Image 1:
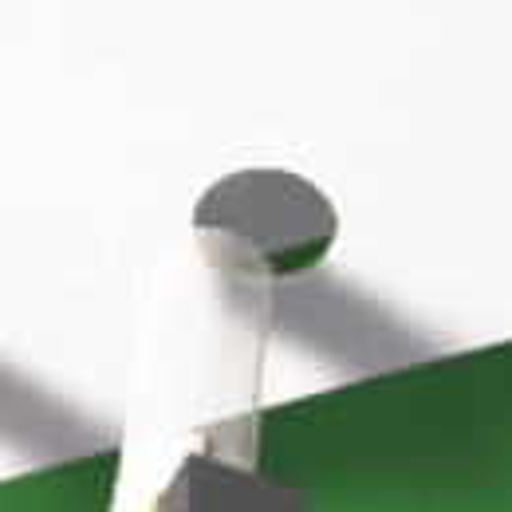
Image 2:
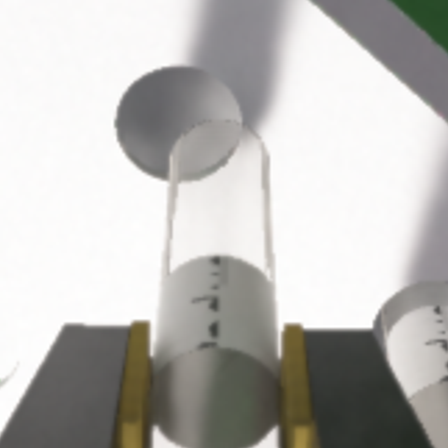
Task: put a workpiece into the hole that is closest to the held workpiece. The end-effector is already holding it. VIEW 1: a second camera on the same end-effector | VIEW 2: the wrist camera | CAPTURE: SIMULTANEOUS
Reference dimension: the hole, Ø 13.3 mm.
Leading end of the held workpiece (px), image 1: (214, 271)
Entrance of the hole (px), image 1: (265, 229)
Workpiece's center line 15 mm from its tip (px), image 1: (200, 375)
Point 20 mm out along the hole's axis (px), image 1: (251, 367)
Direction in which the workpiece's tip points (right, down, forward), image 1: [0.11, -0.53, 0.84]
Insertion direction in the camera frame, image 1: [0.11, -0.53, 0.84]
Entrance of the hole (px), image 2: (178, 125)
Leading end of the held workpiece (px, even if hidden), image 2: (220, 161)
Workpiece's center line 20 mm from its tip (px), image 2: (218, 257)
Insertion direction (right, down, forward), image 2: [0.04, -0.54, 0.84]
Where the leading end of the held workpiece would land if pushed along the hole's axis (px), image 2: (220, 149)
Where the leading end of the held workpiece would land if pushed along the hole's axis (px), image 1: (216, 253)
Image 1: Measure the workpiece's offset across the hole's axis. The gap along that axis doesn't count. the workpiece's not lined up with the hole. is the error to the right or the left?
to the left
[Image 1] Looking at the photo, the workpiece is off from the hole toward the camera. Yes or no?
No
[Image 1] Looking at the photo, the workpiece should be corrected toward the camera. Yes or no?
Yes
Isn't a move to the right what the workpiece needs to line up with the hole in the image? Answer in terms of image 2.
No
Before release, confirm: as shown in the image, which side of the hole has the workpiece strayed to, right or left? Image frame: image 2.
Right
